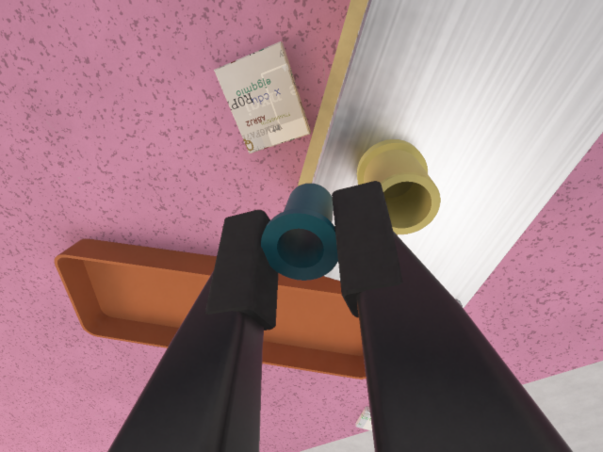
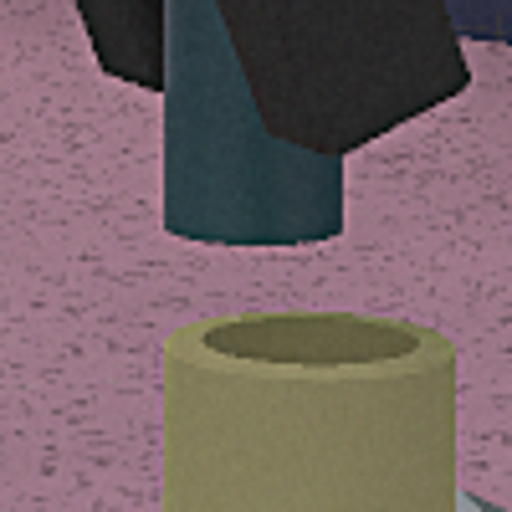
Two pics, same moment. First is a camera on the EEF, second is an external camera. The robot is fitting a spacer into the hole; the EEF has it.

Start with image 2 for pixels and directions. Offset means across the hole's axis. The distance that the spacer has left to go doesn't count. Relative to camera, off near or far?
Far
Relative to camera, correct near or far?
Near
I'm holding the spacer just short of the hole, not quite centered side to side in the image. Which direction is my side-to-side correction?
Rightward.
